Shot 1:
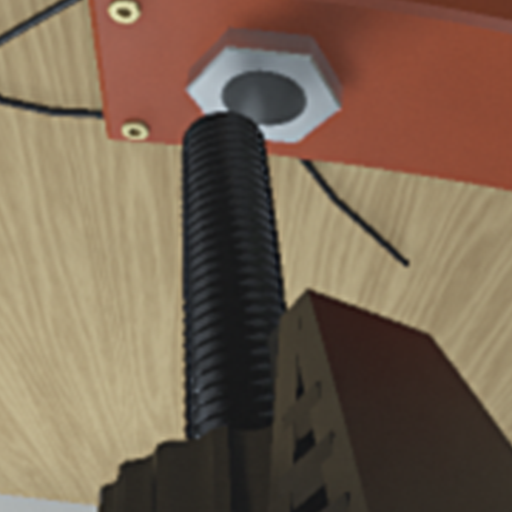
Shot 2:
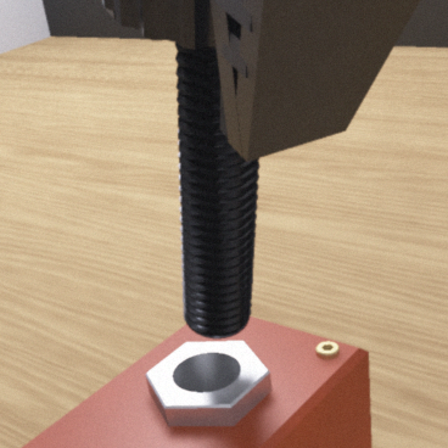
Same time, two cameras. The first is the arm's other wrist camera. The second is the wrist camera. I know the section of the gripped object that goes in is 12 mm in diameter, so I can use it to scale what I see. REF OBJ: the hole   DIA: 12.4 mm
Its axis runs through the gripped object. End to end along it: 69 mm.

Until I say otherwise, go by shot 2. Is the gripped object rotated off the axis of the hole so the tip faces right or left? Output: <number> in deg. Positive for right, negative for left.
-6
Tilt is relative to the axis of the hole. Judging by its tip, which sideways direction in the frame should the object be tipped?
Right
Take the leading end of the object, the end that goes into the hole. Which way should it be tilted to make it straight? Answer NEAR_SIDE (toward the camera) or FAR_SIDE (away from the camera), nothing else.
NEAR_SIDE
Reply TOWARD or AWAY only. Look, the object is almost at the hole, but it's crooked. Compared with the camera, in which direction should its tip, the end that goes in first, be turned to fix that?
TOWARD
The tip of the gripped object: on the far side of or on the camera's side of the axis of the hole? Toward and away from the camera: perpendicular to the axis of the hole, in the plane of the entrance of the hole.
Far side
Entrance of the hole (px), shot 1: [263, 99]
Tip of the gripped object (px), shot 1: [223, 143]
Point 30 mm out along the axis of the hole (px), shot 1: [245, 277]
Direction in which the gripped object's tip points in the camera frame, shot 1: [-0.01, -0.84, 0.54]
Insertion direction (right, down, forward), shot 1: [0.12, -0.95, 0.28]
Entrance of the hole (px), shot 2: [206, 371]
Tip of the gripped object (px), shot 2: [217, 315]
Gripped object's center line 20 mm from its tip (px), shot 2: [218, 228]
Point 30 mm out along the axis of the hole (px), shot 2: [180, 216]
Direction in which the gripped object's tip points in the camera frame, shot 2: [-0.01, 0.68, 0.74]
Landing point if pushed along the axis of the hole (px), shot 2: [223, 357]
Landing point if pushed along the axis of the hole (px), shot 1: [229, 95]
